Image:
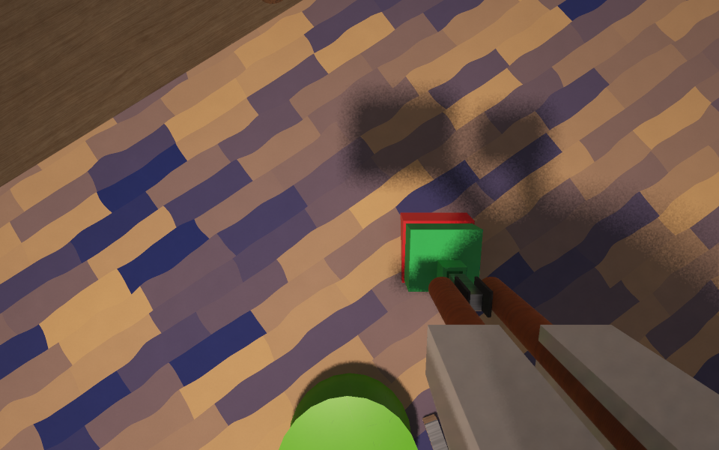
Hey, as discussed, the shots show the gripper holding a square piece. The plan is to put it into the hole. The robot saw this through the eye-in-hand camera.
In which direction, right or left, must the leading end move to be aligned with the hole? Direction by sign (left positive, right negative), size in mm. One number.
-0.1
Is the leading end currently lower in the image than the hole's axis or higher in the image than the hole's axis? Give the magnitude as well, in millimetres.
higher, 0.1 mm
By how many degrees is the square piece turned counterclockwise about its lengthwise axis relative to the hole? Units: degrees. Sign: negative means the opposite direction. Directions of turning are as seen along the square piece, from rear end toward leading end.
0
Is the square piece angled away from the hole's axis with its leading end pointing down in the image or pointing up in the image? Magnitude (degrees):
0°
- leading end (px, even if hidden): (455, 280)
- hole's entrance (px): (454, 278)
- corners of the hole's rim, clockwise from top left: (446, 271), (462, 271), (461, 286), (446, 286)
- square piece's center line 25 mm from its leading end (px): (473, 301)
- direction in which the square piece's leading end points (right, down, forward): [0.00, -0.20, 0.98]
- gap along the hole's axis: 2.7 mm
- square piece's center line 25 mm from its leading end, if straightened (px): (473, 301)
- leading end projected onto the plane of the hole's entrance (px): (454, 278)
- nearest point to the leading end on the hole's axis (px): (455, 280)
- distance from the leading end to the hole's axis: 0.1 mm
